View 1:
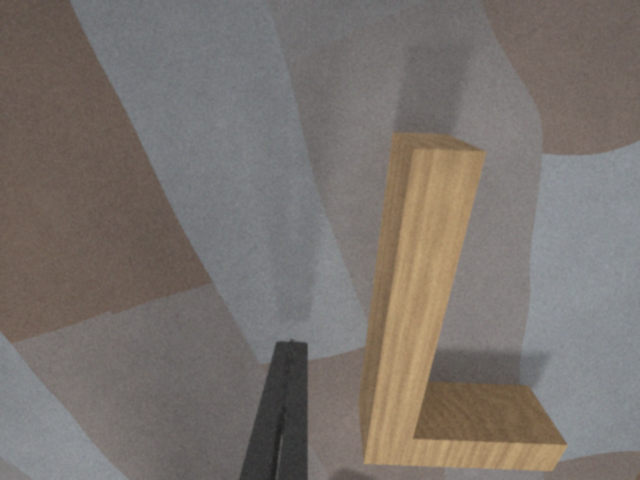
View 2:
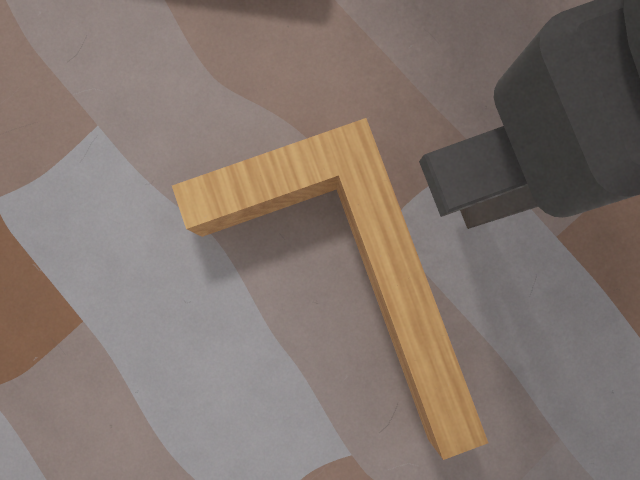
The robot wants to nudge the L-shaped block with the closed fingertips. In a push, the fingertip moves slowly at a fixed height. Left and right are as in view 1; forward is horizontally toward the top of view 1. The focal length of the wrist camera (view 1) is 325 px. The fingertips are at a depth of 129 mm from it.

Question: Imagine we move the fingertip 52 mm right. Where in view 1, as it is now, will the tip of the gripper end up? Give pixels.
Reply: (424, 354)

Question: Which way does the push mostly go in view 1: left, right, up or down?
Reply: right

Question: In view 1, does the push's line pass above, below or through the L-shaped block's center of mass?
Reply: Through it

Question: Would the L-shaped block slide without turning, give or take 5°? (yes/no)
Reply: yes
